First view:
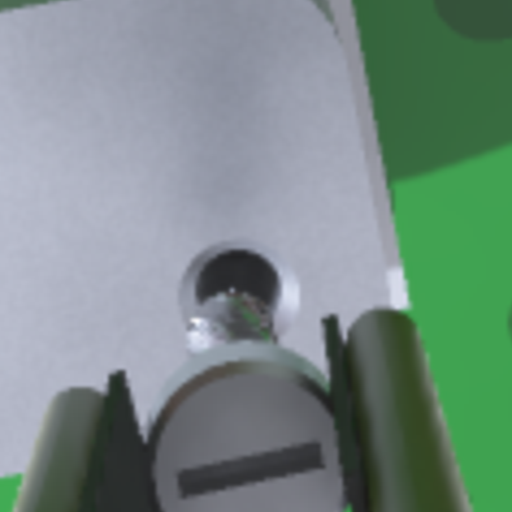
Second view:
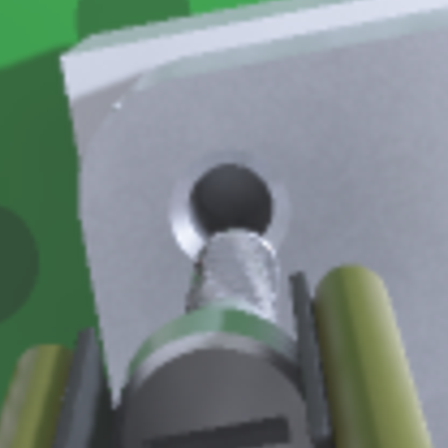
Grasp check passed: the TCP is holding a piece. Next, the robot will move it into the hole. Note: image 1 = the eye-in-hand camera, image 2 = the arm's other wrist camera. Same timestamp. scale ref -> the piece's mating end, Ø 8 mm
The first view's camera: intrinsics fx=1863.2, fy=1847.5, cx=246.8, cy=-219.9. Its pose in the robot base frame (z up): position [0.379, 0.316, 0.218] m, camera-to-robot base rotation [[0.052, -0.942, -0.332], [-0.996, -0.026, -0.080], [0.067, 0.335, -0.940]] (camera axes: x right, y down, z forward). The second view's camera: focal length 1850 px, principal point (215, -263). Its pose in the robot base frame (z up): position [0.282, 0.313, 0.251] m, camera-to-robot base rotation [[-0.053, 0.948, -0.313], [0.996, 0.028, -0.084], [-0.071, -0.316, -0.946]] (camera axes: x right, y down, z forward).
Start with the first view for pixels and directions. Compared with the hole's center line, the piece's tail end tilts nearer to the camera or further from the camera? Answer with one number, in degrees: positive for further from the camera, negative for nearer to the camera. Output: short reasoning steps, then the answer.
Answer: If it were straight, the piece would be seen about 23° from end-on
It's seen about 15° from end-on
Its tail end leans 23 - 15 = 8° nearer to the camera, so its tip points further from the camera
Answer: -8
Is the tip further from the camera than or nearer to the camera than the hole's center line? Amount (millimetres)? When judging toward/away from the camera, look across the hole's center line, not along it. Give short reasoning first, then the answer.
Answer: Tip at (231, 333), hole at (238, 297)
Gap along the axis ≈ 15.5 mm
Pushed straight in, it lands at (229, 269)
Its miss has a component of 28.4 px nearer to the camera
Scale that way ≈ 9.7 px/mm
Offset = 28.4 / 9.7 = 2.9 mm
Answer: 2.9 mm nearer
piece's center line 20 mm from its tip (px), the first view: (241, 400)
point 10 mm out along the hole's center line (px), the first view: (241, 338)
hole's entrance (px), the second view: (230, 210)
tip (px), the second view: (236, 270)
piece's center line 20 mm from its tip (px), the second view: (227, 355)
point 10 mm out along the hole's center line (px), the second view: (227, 227)
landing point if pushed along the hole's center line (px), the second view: (239, 240)
